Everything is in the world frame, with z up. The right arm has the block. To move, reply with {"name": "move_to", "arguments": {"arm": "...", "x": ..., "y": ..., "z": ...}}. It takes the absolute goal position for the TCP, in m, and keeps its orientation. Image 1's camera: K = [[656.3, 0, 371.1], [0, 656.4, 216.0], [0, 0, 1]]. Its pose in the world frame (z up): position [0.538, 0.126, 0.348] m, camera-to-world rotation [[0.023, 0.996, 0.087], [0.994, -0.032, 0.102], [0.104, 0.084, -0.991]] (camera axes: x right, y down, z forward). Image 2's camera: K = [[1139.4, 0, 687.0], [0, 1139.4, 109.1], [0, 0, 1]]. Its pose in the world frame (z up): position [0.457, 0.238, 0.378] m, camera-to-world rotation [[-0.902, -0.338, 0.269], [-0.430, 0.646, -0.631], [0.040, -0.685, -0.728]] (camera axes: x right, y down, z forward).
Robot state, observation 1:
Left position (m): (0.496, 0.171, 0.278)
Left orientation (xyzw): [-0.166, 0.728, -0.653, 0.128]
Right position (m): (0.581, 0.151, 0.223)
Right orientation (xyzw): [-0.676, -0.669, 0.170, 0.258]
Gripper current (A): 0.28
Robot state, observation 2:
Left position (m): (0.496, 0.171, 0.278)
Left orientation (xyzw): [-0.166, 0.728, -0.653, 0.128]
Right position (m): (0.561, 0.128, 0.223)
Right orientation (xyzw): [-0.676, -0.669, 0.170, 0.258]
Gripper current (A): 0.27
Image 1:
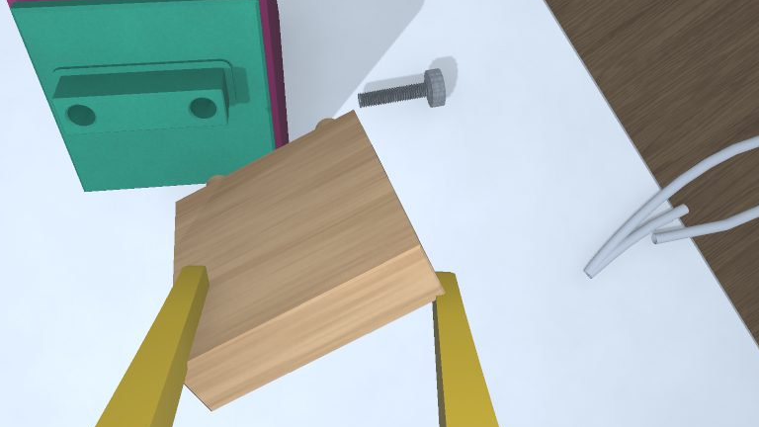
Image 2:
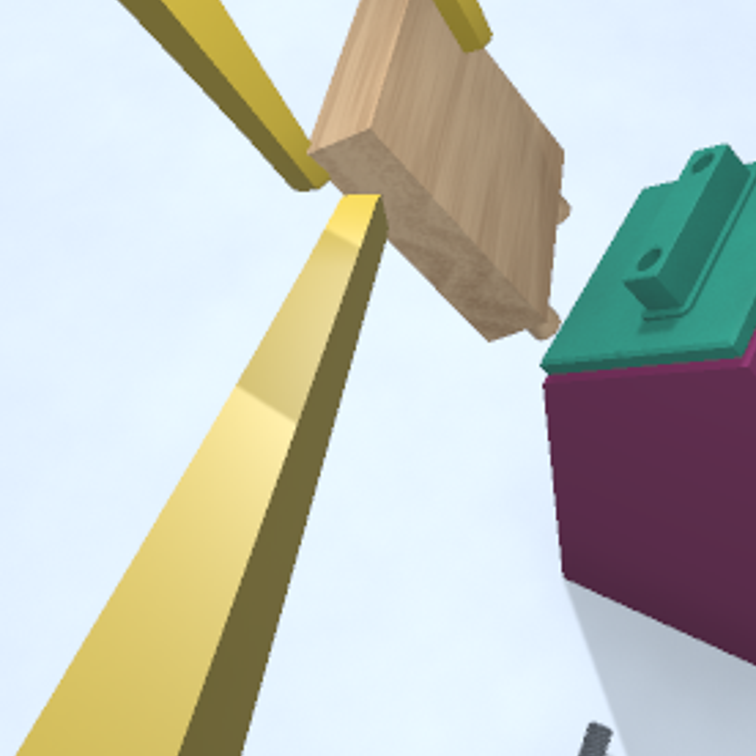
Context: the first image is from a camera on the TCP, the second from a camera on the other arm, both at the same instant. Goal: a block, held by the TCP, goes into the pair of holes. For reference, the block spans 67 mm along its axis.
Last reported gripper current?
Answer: 0.27 A

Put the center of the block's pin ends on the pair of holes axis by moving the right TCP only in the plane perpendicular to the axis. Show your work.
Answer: Now at (0.561, 0.128, 0.223)
Move by (-0.001, -0.034, 0.002)
x: 0.561 - 0.001 = 0.560
y: 0.128 - 0.034 = 0.094
z: 0.223 + 0.002 = 0.225
Answer: {"name": "move_to", "arguments": {"arm": "right", "x": 0.560, "y": 0.094, "z": 0.225}}
